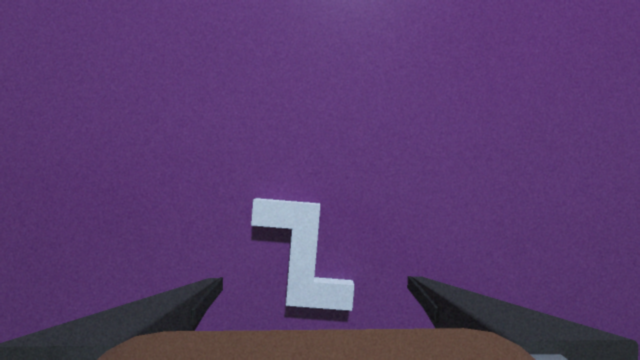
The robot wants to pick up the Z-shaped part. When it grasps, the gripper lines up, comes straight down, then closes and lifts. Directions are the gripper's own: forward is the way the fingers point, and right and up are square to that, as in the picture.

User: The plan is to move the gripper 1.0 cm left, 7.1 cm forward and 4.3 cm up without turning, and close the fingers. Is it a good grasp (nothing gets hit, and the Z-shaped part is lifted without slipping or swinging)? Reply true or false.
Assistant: false

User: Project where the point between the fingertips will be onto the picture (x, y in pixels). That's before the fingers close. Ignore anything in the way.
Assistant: (301, 188)

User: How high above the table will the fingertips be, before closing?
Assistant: 1.0 cm
